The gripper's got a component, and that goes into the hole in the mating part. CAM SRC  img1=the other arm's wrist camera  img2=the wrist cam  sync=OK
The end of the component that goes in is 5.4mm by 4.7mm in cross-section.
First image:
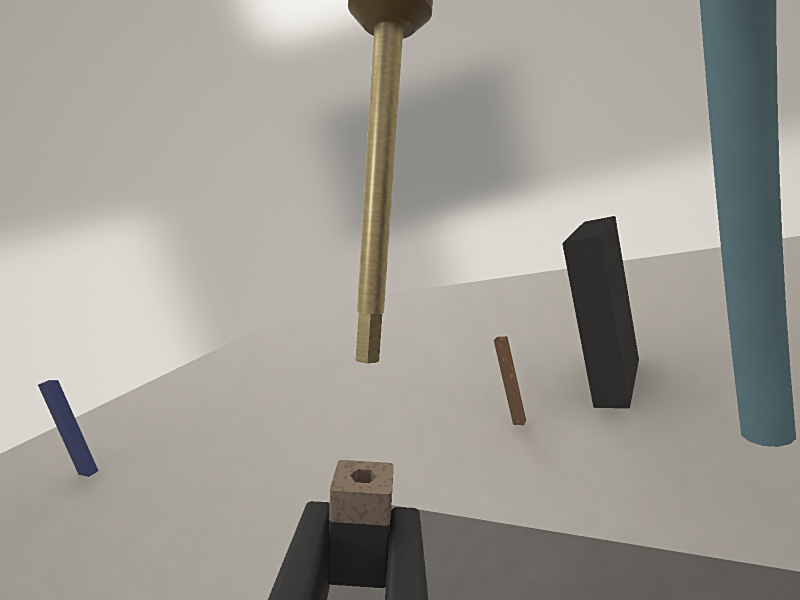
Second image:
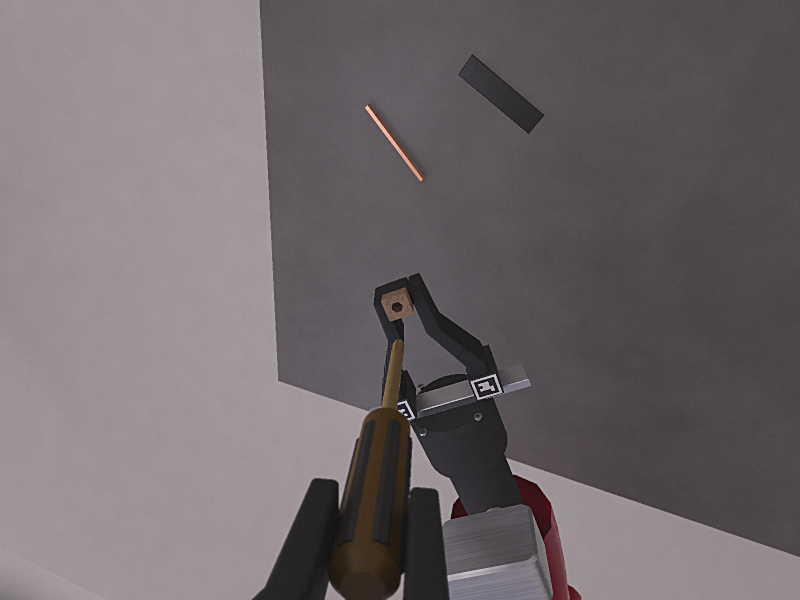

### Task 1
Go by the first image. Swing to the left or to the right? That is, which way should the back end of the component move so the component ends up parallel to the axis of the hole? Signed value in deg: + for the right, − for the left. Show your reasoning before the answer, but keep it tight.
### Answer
Leading end at (367, 360)
50 mm back along its center line: (383, 103)
If it were straight, that would be at (378, 98)
The difference has a component of 6.3 px to the right
At about 5.39 px/mm, that's 6.3 / 5.39 = 1.2 mm
Its back end leans asin(1.2 / 50) = 1° that way, so its leading end points to the left
Answer: -1
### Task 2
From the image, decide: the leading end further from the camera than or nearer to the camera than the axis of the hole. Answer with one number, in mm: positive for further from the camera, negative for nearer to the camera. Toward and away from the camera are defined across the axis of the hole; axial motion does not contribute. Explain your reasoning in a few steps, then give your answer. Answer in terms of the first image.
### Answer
The first image: leading end at (367, 360), hole at (363, 475)
The second image: leading end at (398, 344), hole at (397, 307)
Let g be the gap along the axis, d the offset away from the first image's camera, and s the offset to the right in the first image
s ≈ -0.2 mm
In the first image it looks 21.9 mm out along the axis: 0.85 g + 0.53 d = 21.9
In the second image it looks 16.5 mm out along the axis: 0.41 g - 0.76 d - 0.5 s = 16.5
Solving: g = 29.3 mm, d = -5.7 mm
Answer: -5.7
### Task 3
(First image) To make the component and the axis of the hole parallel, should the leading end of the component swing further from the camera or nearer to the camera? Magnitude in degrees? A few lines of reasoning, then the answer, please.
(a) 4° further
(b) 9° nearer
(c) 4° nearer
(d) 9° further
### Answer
Leading end at (367, 360)
50 mm back along its center line: (383, 103)
If it were straight, that would be at (378, 98)
The difference has a component of 4.3 px further from the camera
At about 1.21 px/mm, that's 4.3 / 1.21 = 3.6 mm
Its back end leans asin(3.6 / 50) = 4° that way, so its leading end points nearer to the camera
Answer: a
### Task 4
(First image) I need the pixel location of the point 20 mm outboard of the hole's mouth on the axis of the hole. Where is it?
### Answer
(366, 393)
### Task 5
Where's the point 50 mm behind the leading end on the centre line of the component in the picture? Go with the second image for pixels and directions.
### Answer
(390, 401)
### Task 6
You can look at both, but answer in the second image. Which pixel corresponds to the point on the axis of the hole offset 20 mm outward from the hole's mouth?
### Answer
(394, 324)
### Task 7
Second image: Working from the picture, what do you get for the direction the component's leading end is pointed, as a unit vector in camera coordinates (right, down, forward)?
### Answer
[0.06, -0.32, 0.95]
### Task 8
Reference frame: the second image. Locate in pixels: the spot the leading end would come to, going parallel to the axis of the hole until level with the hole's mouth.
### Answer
(401, 316)
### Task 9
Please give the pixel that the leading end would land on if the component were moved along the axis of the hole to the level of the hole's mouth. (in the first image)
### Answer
(361, 491)
